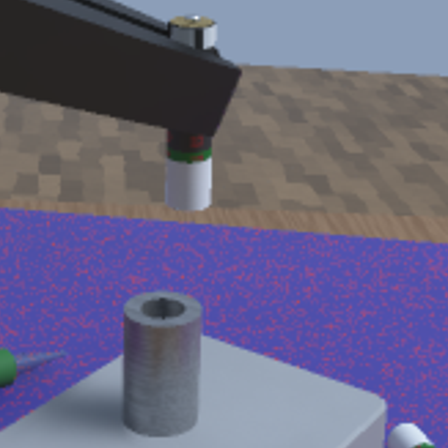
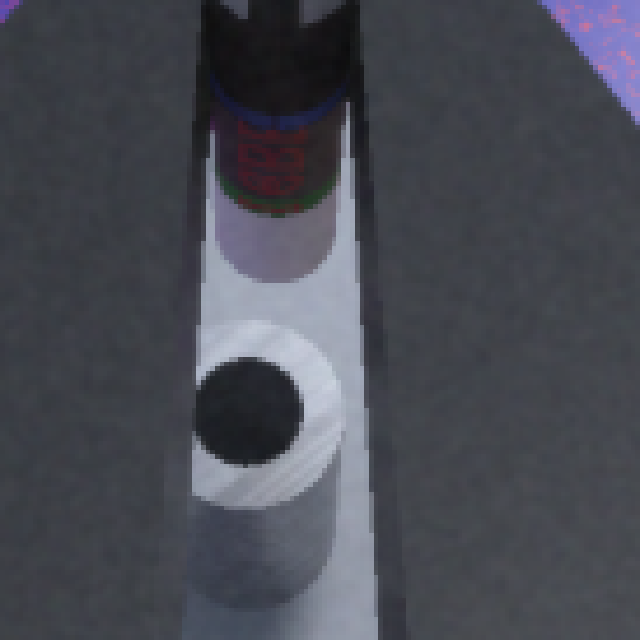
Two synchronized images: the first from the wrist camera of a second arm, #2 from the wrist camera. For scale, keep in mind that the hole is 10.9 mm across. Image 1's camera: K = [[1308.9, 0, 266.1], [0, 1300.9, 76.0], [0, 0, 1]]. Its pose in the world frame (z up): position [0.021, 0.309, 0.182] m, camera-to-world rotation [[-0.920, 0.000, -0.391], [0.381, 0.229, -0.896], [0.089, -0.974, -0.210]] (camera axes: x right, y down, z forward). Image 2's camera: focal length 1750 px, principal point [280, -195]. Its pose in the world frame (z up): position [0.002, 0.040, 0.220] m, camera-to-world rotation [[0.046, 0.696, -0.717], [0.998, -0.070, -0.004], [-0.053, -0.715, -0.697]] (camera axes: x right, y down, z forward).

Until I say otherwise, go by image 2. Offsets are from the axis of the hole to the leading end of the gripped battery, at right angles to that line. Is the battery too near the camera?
No

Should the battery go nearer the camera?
Yes

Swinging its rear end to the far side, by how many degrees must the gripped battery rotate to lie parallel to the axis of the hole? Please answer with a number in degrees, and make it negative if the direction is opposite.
1

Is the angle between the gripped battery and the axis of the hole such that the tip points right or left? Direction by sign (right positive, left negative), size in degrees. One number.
-1
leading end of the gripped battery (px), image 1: [187, 203]
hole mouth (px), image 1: [163, 308]
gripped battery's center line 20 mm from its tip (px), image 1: [189, 122]
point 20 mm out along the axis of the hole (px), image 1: [164, 231]
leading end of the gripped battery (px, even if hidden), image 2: [275, 229]
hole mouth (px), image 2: [247, 411]
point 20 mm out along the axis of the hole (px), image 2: [243, 318]
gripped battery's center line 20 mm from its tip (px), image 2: [278, 107]
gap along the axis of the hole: 27.7 mm
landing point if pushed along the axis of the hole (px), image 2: [275, 365]
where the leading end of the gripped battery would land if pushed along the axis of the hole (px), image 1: [184, 311]
